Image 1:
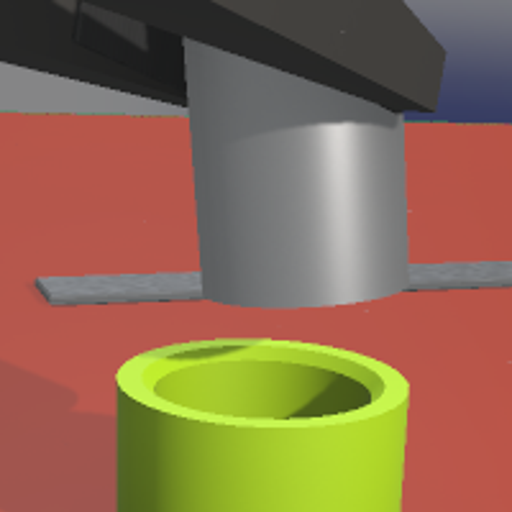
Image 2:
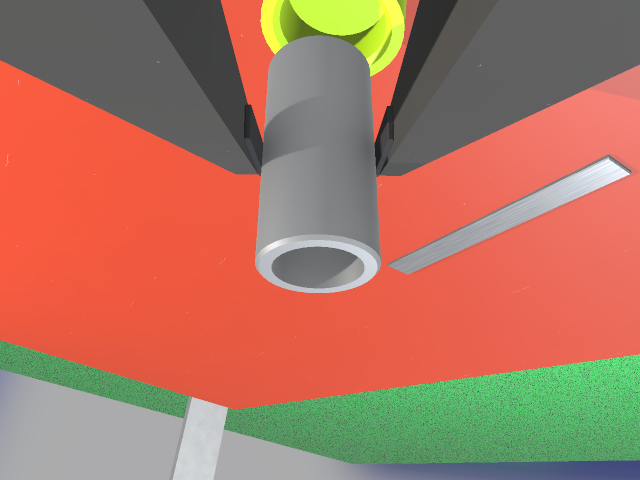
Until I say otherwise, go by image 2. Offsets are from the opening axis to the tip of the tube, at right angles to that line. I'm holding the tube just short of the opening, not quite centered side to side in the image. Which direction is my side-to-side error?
Leftward.

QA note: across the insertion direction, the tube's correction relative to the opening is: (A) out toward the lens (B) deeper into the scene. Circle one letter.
A

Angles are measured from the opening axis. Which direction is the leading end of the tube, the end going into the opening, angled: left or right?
left
